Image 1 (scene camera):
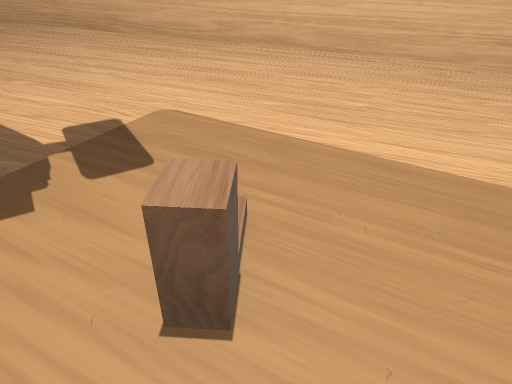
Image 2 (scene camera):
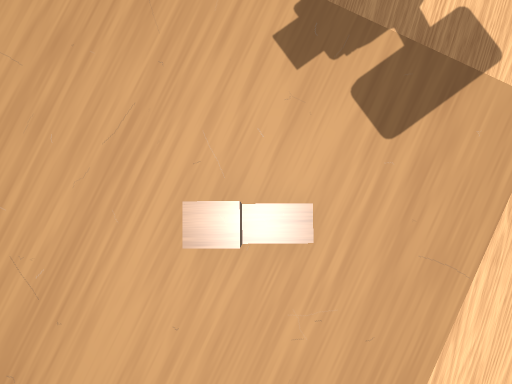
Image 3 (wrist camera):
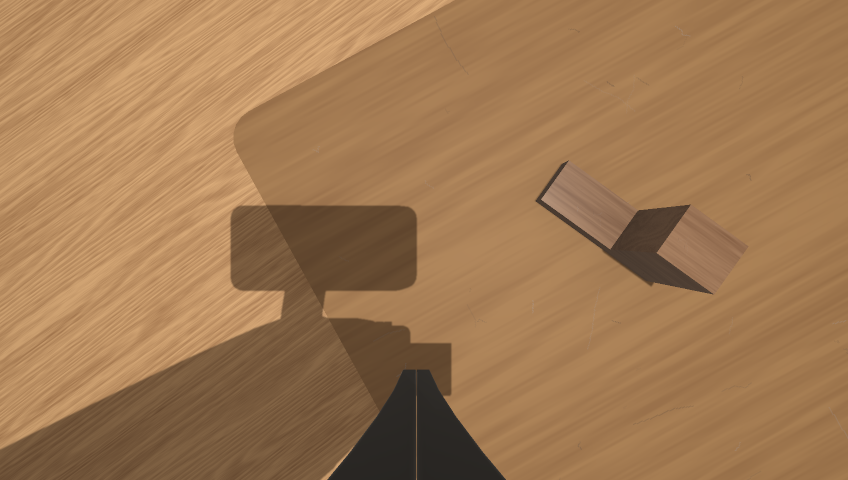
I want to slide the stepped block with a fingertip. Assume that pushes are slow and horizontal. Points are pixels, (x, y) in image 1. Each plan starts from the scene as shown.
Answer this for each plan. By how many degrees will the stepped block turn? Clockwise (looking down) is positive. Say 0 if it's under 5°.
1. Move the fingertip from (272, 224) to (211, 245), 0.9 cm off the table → -31
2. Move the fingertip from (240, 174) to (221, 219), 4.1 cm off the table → 20
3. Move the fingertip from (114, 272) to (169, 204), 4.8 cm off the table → 11
